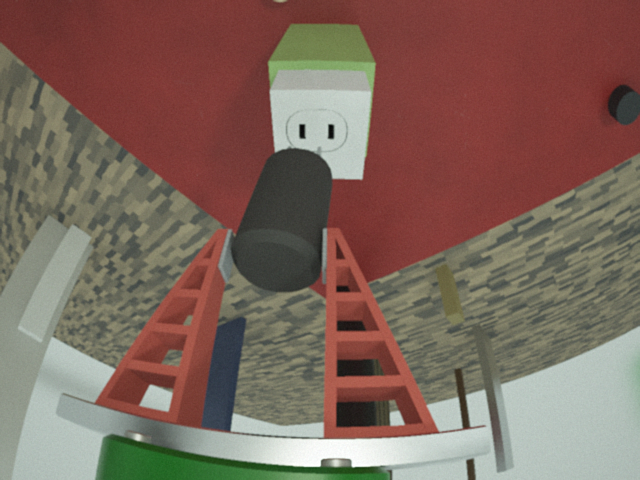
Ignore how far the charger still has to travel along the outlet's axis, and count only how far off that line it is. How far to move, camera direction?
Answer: 5 mm toward the camera.

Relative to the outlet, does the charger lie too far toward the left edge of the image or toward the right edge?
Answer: It lies too far toward the left edge.

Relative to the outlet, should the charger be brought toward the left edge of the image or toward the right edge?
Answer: It should be brought toward the right edge.

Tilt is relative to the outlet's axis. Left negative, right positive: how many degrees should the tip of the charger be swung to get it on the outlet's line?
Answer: -4.9°

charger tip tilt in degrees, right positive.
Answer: 4.9

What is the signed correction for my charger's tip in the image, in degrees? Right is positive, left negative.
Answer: -4.9°
